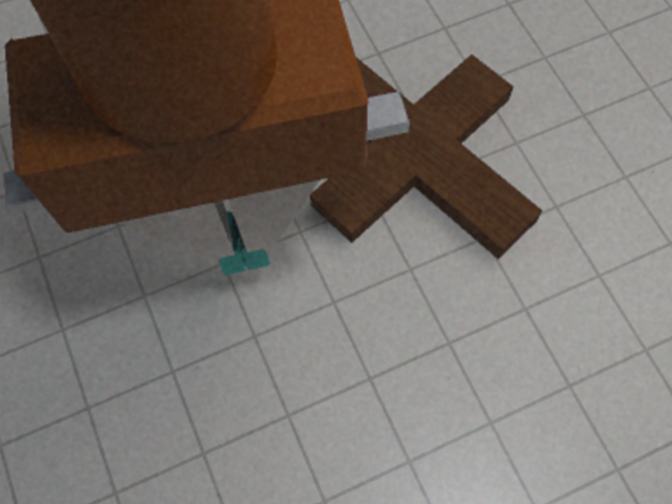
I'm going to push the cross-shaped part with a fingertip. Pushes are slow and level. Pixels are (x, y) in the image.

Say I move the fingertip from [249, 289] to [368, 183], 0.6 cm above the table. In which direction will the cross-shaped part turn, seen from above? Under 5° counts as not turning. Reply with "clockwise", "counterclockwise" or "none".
none
